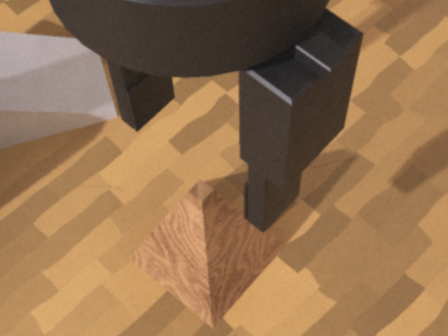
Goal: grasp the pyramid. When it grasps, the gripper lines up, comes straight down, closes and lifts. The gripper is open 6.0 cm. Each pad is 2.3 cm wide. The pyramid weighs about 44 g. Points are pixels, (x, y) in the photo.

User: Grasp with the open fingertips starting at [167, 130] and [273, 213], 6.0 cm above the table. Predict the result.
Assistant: It's held firmly, and lifts cleanly.
